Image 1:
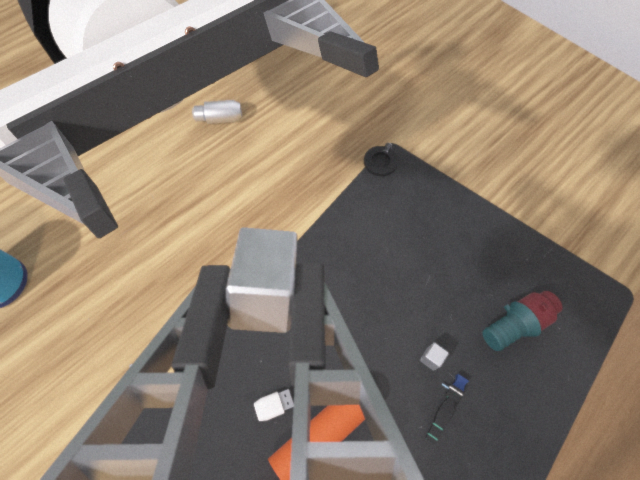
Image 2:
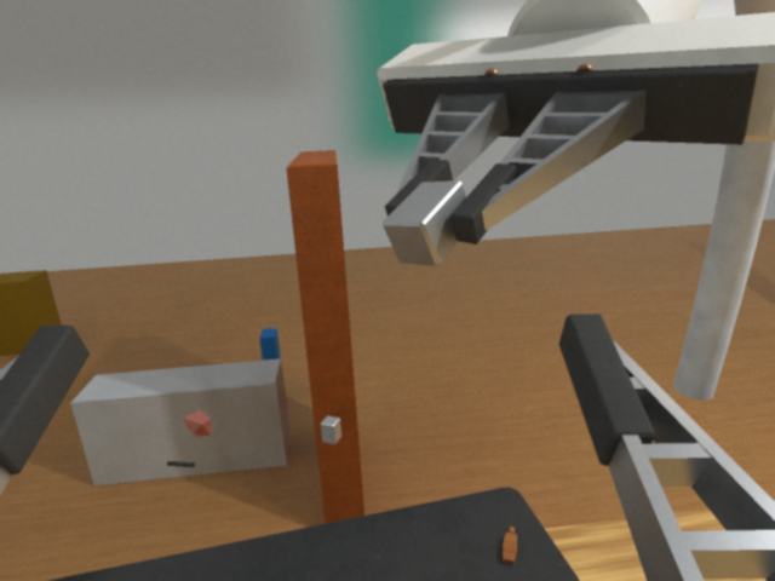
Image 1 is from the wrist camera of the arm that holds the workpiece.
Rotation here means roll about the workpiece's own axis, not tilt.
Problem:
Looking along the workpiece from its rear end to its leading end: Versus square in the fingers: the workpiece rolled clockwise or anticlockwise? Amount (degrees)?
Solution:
8° clockwise
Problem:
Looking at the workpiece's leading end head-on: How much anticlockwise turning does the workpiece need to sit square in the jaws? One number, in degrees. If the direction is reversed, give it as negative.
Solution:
-8
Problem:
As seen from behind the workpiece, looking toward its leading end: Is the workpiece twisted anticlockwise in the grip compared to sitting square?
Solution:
no
